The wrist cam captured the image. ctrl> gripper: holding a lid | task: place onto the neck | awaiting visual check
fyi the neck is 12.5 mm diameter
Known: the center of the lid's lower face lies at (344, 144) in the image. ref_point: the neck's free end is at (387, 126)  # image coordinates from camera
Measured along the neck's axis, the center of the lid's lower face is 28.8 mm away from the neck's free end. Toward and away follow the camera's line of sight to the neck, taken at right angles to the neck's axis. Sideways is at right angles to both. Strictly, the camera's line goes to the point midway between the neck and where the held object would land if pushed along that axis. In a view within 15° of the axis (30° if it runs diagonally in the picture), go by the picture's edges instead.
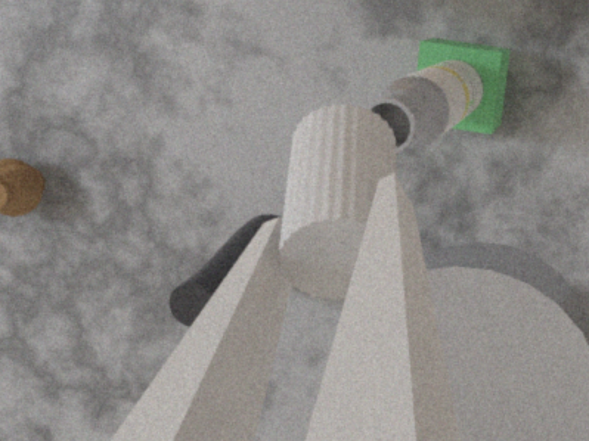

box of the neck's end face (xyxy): [359, 97, 415, 154]
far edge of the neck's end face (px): (363, 139)
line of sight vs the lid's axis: 38.9°
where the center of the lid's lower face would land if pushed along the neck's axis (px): (386, 122)
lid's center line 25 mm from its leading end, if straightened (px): (295, 171)
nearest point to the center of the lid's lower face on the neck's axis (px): (346, 149)
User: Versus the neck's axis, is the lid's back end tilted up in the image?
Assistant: no
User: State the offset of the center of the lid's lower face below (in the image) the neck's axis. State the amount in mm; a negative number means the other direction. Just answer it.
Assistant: -0.8
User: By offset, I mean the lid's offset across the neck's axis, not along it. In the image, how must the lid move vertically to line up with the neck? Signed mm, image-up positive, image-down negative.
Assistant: -0.8 mm
